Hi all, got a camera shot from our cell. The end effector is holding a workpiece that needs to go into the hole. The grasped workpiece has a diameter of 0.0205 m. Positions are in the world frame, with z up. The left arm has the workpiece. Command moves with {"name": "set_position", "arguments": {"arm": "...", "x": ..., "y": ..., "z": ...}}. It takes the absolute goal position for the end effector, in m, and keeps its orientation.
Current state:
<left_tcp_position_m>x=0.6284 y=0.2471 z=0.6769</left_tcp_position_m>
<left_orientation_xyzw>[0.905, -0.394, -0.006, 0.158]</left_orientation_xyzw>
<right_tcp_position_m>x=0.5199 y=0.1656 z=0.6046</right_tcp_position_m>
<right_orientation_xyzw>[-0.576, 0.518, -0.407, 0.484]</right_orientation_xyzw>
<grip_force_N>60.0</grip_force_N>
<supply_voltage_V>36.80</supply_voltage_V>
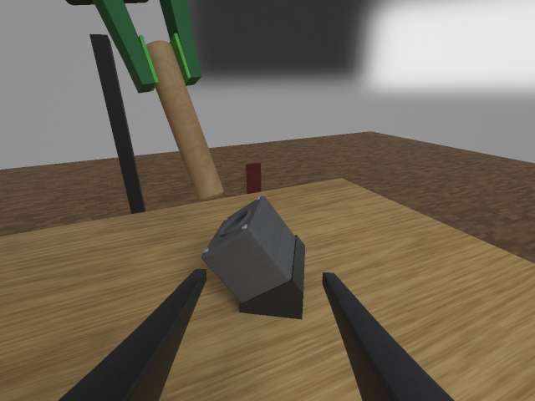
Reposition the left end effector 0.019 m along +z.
{"name": "set_position", "arguments": {"arm": "left", "x": 0.6284, "y": 0.2471, "z": 0.6959}}
